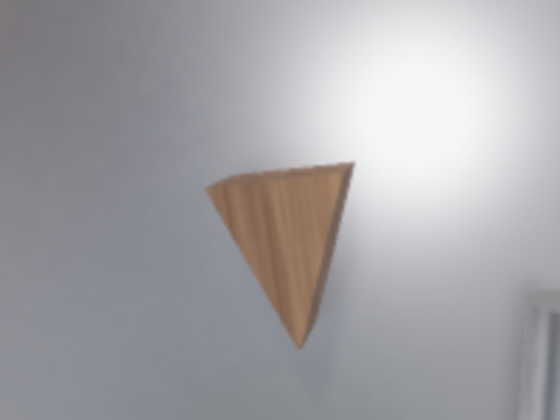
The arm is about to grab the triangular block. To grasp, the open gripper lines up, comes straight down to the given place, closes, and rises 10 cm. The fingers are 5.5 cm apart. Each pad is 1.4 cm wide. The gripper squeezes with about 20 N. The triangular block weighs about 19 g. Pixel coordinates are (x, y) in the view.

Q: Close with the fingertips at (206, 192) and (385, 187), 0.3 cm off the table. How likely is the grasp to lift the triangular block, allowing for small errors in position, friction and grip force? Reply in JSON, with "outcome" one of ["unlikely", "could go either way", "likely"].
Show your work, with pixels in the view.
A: Way in: clear.
The fingers overlap it by 3.1 cm from their tips.
Width at the pads: 3.7 cm
Once gripped, the pads press on it about 5° from head-on.
Weight: about 19 g
Center of mass: (292, 229), 1.2 cm horizontally from the middle of where it's gripped
The pads can hold that.
Answer: {"outcome": "likely"}
